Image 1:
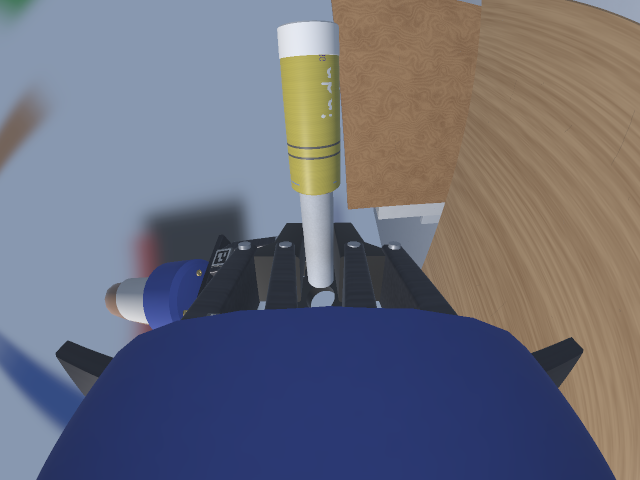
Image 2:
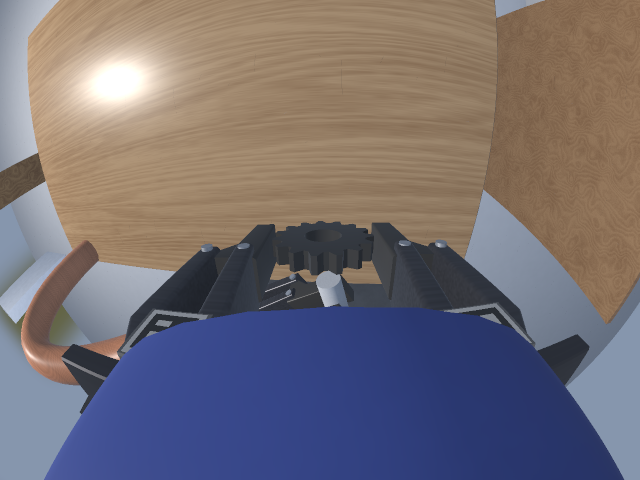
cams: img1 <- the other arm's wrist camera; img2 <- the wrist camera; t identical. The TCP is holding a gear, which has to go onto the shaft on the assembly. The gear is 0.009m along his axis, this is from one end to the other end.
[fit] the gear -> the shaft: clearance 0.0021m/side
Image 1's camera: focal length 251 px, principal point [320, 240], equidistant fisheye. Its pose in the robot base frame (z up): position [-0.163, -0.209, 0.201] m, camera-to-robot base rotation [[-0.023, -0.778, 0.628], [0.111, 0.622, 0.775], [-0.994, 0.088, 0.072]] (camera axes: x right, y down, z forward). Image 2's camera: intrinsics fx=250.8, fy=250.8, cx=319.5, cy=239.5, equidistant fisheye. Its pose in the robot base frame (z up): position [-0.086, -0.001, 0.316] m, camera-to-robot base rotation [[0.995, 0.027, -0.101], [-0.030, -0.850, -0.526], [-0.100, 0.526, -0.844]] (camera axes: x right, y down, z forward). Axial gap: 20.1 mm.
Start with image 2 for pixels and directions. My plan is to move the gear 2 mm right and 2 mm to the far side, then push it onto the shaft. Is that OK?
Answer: No. That move goes the wrong way. Tilt the gear's rear end 14.8 degrees left and 12.4 degrees to the near side, pivoting on its leading end. Shift the gear 2 mm left and 2 mm to the far side. Then guide it straight on.
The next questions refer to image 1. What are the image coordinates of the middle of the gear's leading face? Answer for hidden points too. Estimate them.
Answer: [320, 297]
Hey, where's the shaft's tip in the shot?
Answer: [320, 278]
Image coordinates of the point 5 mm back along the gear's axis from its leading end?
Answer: [322, 301]
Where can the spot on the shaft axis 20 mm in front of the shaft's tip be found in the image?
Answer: [322, 300]
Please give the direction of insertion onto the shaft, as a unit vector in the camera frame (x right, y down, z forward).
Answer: [-0.04, -0.77, -0.63]
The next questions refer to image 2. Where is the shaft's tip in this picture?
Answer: [328, 279]
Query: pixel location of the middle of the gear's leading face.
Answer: [323, 251]
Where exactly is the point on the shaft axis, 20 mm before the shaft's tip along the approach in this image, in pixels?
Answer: [319, 251]
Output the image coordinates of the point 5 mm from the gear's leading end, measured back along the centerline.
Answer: [323, 242]
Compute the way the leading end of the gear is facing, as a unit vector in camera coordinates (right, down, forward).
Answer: [0.02, 0.94, 0.35]
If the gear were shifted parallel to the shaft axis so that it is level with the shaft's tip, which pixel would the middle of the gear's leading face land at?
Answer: [331, 280]
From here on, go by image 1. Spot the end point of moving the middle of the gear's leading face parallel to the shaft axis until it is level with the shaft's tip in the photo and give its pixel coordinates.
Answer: [319, 275]
